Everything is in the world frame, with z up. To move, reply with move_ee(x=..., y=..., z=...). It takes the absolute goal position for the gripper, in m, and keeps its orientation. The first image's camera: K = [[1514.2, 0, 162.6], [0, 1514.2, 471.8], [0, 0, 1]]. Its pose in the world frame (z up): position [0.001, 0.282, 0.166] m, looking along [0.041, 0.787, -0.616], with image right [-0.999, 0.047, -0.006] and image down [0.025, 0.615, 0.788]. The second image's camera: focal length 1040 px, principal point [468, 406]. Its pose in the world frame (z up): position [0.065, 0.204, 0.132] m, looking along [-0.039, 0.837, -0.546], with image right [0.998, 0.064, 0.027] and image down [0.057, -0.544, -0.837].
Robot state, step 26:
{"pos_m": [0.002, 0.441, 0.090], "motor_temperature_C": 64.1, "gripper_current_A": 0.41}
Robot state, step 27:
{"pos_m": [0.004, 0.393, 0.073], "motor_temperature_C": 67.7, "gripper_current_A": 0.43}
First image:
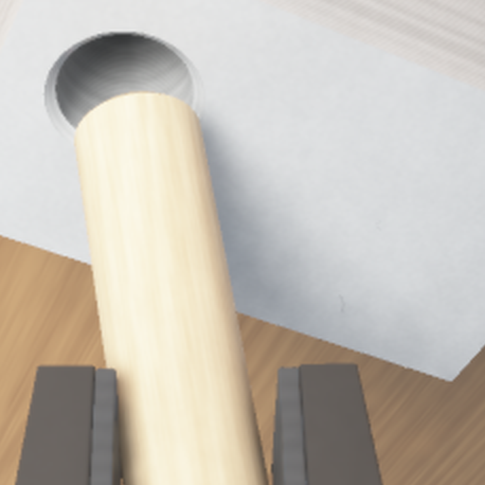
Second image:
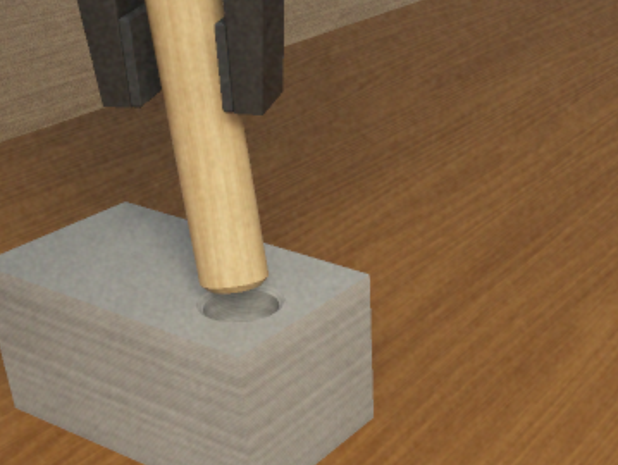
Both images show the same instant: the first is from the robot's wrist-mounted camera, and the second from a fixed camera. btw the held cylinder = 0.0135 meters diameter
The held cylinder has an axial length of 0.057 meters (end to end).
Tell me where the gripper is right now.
[0.004, 0.393, 0.073]
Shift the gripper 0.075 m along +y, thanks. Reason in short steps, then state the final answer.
Now at [0.004, 0.393, 0.073]
Move by [0.000, 0.075, 0.000]
x: 0.004 + 0.000 = 0.004
y: 0.393 + 0.075 = 0.468
z: 0.073 + 0.000 = 0.073
Final answer: move_ee(x=0.004, y=0.468, z=0.073)
